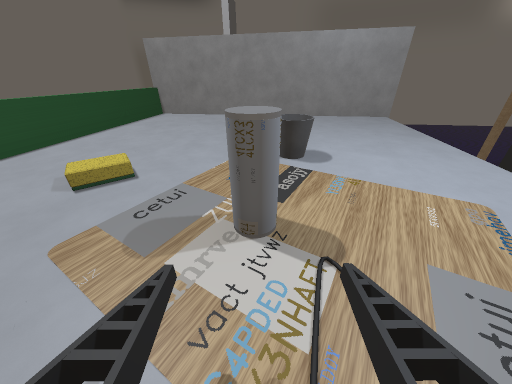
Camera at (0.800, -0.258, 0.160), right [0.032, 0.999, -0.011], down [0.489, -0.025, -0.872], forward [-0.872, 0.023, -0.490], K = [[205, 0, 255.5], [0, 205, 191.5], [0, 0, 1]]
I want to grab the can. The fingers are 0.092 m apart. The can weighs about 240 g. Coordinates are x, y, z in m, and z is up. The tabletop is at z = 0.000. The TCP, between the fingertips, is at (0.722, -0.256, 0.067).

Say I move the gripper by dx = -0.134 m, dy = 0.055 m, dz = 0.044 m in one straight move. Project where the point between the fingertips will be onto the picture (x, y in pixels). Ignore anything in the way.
(306, 131)

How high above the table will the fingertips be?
0.111 m

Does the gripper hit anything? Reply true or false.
true

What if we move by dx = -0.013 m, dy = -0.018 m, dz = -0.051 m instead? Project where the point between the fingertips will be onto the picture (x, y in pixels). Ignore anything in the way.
(233, 304)

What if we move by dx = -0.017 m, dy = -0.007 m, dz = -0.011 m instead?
(246, 261)
